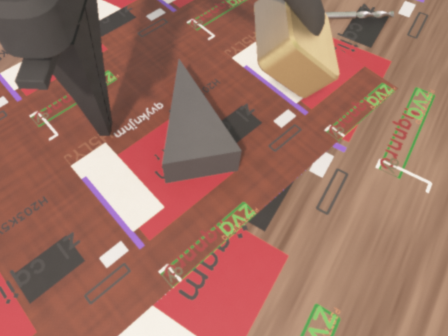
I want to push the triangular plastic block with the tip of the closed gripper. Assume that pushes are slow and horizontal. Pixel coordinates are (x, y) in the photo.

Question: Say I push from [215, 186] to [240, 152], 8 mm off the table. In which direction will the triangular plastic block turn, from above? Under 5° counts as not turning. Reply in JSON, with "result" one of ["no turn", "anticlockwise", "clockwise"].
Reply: {"result": "anticlockwise"}
